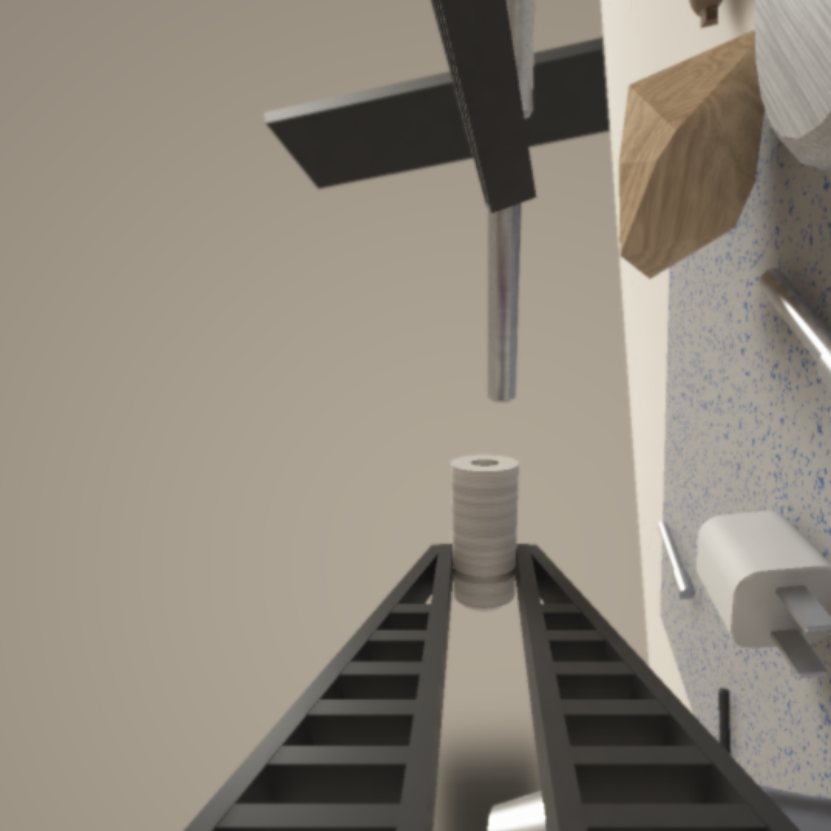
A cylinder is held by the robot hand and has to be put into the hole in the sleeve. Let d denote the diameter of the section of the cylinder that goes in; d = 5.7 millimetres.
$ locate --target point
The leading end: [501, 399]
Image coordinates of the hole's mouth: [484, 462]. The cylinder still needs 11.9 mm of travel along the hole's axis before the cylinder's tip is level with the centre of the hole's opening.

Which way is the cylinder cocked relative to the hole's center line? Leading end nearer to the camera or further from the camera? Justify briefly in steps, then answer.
If it were straight, the cylinder would be seen about 83° from end-on
It's seen about 73° from end-on
Its back end leans 83 - 73 = 10° nearer to the camera, so its leading end points further from the camera
Final answer: Further

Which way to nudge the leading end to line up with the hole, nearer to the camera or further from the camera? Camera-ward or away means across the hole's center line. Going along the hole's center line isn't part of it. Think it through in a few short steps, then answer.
Leading end at [501, 399], hole at [484, 462]
Gap along the axis ≈ 11.9 mm
Pushed straight in, it lands at [500, 459]
Its miss has a component of 3.4 px further from the camera
Scale that way ≈ 1.16 px/mm
Offset = 3.4 / 1.16 = 2.9 mm
Final answer: Nearer

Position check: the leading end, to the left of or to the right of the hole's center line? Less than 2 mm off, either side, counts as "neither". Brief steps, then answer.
Leading end at [501, 399], hole at [484, 462]
Gap along the axis ≈ 11.9 mm
Pushed straight in, it lands at [500, 459]
Its miss has a component of 15.9 px to the right
Scale that way ≈ 4.93 px/mm
Offset = 15.9 / 4.93 = 3.2 mm
Final answer: Right

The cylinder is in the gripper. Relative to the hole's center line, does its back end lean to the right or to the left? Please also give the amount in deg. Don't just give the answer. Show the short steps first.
Leading end at [501, 399]
20 mm back along its center line: [503, 286]
If it were straight, that would be at [503, 285]
The difference has a component of 0.6 px to the left
At about 5.58 px/mm, that's 0.6 / 5.58 = 0.1 mm
Its back end leans asin(0.1 / 20) = 0° that way
Final answer: 0 degrees

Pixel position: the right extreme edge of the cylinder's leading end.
[512, 399]

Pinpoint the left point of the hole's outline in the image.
[470, 462]

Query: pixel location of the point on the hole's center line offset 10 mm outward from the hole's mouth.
[485, 411]
